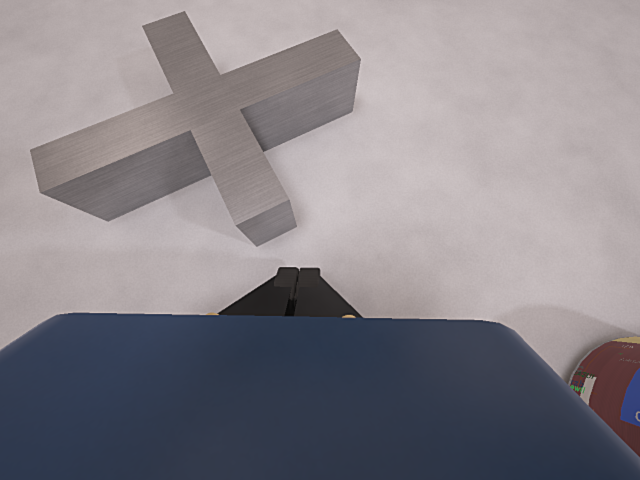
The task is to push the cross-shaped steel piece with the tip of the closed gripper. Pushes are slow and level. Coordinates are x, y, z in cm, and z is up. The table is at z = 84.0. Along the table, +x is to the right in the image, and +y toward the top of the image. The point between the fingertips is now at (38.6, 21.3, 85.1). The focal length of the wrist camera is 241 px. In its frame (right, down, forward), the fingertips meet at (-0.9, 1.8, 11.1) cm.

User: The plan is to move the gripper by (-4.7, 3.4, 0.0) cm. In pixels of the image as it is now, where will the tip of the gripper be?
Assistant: (207, 211)

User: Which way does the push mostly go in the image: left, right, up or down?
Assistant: left

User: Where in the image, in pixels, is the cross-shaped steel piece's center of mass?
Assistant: (220, 127)

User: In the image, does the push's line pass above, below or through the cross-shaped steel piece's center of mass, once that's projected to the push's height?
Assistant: Below it

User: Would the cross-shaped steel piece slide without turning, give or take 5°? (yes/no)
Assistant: no
